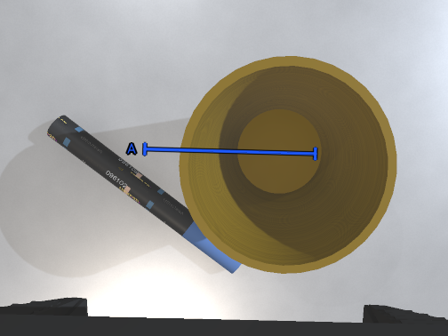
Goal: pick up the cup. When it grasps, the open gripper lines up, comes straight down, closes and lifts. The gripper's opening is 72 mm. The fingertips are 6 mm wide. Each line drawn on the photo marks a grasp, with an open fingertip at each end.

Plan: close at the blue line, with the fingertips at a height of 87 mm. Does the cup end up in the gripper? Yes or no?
Yes
